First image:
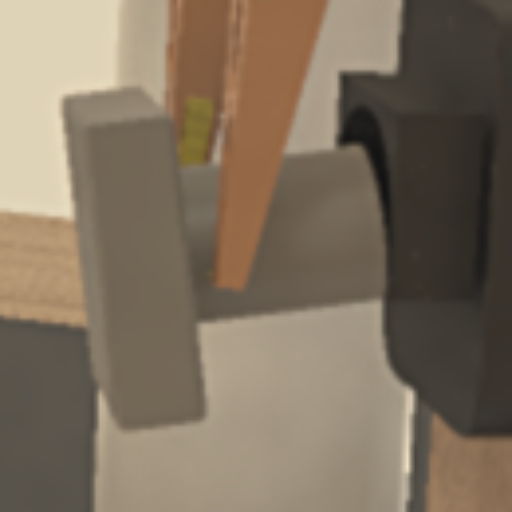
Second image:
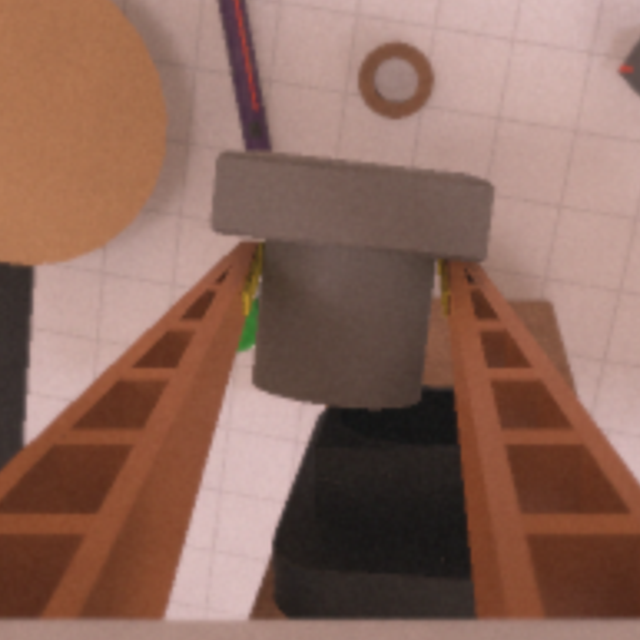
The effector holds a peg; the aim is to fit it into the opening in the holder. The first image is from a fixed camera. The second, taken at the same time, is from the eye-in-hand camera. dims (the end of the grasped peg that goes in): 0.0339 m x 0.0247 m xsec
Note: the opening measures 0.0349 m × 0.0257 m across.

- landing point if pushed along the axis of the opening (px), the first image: (390, 223)
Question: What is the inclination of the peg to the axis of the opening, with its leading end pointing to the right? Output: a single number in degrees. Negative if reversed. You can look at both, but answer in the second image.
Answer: -5.9
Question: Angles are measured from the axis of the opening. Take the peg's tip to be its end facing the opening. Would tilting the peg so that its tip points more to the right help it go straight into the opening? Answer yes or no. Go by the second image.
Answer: yes
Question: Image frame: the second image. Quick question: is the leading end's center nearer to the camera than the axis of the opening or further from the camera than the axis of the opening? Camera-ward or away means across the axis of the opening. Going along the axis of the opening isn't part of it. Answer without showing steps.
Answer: further
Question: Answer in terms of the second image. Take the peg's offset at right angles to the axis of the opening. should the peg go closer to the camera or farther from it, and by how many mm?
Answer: closer to the camera, 4.5 mm
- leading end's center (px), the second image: (336, 389)
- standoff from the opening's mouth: 3.6 mm
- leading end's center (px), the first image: (368, 223)
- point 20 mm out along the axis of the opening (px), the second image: (429, 318)
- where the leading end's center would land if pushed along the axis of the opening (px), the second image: (336, 406)
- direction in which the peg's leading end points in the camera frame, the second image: [-0.11, 0.99, 0.09]
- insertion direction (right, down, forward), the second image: [-0.01, 0.97, 0.24]
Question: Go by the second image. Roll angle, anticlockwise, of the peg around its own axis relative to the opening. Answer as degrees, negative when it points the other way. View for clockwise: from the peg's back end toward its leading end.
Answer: 4.5
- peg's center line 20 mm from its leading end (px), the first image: (243, 239)
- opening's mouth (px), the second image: (427, 416)
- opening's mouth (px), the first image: (362, 183)
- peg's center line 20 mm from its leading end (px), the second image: (346, 290)
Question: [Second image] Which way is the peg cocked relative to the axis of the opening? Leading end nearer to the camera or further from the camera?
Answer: nearer
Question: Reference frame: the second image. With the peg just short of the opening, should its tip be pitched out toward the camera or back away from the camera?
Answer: Back away from the camera
